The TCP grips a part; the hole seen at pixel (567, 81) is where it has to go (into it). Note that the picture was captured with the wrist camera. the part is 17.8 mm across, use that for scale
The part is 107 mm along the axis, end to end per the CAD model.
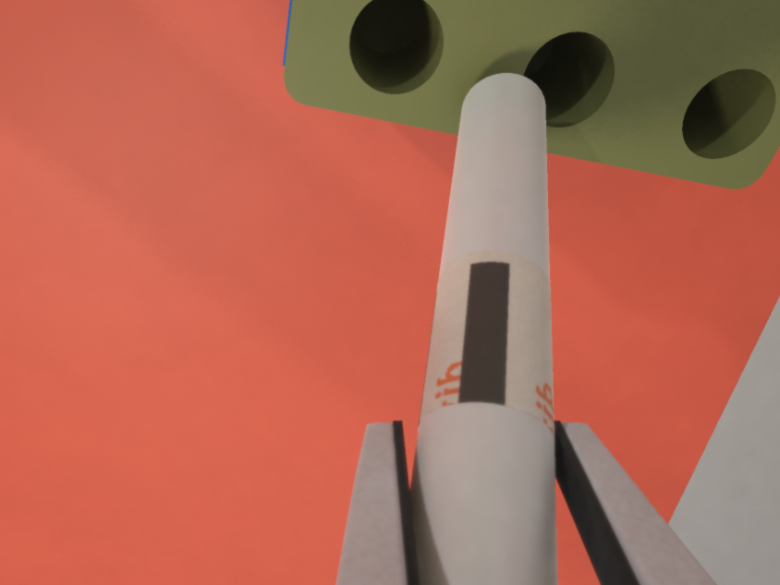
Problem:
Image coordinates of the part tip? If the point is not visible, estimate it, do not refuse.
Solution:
(503, 109)
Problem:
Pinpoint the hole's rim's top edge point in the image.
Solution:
(577, 31)
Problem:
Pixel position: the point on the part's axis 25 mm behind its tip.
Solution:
(499, 180)
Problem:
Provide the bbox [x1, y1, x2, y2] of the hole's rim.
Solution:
[521, 31, 614, 127]
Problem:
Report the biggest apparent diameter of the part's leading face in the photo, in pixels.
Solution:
76
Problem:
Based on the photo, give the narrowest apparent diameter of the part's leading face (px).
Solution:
65
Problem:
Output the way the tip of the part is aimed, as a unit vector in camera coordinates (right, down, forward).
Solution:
[0.18, -0.76, 0.62]
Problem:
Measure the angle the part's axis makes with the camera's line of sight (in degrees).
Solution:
31
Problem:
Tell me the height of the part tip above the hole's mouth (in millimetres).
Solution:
5.3
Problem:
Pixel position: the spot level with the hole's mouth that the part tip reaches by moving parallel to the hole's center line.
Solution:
(498, 103)
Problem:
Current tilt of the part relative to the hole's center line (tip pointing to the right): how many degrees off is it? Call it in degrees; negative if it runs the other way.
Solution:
+11
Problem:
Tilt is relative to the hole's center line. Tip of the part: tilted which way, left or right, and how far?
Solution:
11° to the right
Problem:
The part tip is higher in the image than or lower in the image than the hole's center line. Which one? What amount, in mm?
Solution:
4.6 mm lower
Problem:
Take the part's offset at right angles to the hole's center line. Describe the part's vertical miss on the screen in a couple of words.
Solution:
Too far down
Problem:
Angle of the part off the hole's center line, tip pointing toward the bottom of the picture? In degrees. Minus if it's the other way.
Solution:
-16
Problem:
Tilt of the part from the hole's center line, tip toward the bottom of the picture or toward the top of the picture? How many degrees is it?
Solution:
16° up
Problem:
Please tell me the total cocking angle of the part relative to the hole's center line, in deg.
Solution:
20
